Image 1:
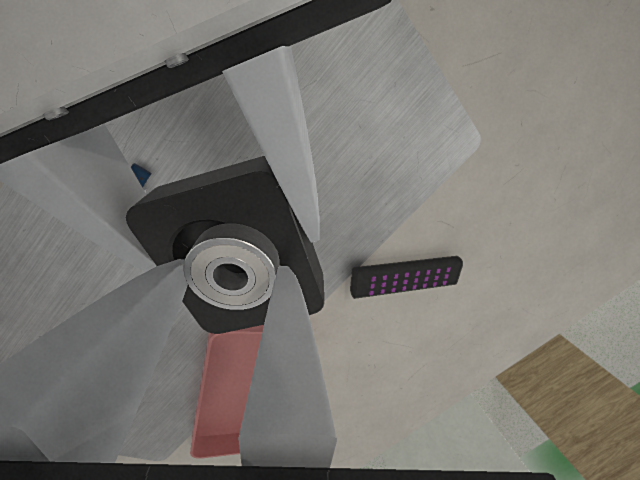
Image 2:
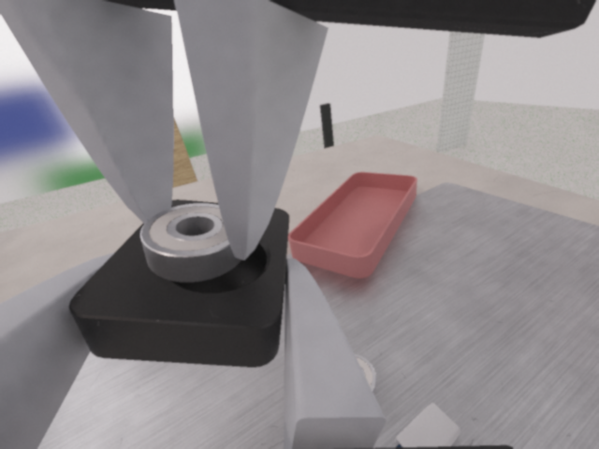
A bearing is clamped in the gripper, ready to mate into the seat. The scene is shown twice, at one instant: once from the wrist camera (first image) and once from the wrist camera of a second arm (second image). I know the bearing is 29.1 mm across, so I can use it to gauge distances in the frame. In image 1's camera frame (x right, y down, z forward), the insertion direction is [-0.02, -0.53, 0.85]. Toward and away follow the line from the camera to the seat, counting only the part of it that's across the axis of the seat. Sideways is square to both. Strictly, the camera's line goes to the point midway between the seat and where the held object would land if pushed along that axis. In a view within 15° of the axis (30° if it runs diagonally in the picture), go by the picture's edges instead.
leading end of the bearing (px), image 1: (237, 260)
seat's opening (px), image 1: (215, 260)
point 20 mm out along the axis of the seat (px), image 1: (195, 302)
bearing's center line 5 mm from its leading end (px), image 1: (233, 269)
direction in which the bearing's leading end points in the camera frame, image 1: [-0.02, -0.53, 0.85]
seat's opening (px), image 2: (219, 255)
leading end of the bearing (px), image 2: (198, 249)
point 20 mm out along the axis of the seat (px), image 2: (215, 198)
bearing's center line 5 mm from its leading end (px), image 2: (196, 236)
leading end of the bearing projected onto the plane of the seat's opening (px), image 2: (198, 250)
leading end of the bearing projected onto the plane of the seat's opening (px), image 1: (237, 260)
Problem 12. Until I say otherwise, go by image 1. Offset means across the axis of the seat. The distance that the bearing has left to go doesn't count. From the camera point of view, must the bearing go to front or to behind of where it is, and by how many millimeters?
To behind, 3.5 mm
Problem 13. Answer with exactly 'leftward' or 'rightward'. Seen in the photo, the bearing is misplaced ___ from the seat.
rightward
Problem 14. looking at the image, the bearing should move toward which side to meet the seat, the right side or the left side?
the left side
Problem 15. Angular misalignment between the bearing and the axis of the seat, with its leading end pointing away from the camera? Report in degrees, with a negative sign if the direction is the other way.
0
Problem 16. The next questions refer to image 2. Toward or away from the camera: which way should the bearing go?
Toward the camera
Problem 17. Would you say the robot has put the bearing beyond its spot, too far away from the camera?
Yes
